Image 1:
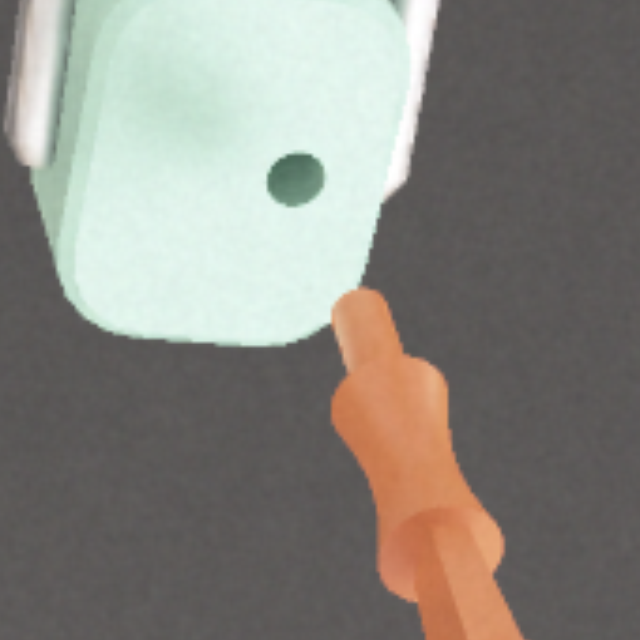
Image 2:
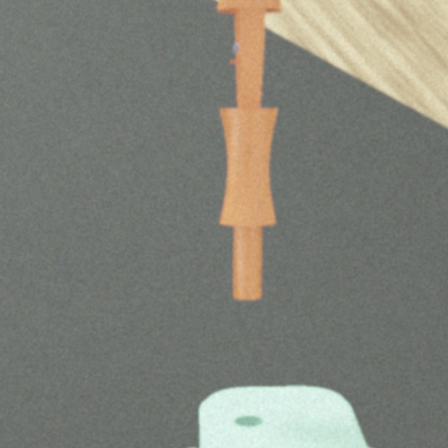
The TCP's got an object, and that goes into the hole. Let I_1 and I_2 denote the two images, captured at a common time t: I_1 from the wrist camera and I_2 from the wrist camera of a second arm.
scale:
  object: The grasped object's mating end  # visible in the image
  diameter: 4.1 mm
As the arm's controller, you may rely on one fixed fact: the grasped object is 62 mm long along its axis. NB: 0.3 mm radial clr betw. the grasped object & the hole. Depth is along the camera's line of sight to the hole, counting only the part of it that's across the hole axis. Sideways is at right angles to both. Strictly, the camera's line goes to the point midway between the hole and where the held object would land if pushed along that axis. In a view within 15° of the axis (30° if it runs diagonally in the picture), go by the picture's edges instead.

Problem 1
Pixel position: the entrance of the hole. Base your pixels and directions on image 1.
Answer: [295, 179]
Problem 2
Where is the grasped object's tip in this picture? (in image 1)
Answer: [358, 310]
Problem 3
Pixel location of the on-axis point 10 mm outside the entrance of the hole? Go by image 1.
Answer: [324, 241]
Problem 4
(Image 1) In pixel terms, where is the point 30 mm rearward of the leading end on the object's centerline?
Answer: [451, 586]
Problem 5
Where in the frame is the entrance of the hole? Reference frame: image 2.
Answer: [248, 421]
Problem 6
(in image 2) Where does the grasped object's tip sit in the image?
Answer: [247, 297]
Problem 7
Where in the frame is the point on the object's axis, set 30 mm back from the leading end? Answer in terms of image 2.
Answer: [249, 85]
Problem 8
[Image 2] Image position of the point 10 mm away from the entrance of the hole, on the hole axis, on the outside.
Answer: [249, 360]
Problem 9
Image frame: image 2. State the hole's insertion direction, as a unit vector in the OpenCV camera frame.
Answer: [0.01, 0.93, 0.38]
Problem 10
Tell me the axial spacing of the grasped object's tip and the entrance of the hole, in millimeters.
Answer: 20 mm
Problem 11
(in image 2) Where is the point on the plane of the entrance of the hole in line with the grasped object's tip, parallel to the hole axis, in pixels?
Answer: [246, 420]
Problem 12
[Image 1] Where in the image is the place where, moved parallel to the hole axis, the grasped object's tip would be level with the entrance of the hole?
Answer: [299, 181]
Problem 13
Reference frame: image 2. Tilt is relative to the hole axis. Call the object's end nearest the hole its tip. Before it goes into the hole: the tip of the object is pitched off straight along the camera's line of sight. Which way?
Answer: Toward the lens
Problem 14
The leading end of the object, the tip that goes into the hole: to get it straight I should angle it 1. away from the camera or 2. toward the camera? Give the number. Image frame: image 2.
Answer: 1
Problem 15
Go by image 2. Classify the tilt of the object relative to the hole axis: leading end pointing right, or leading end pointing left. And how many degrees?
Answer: 0°
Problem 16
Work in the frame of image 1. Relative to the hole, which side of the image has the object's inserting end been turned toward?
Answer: Right
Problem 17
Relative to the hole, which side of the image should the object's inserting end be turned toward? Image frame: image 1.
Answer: Left
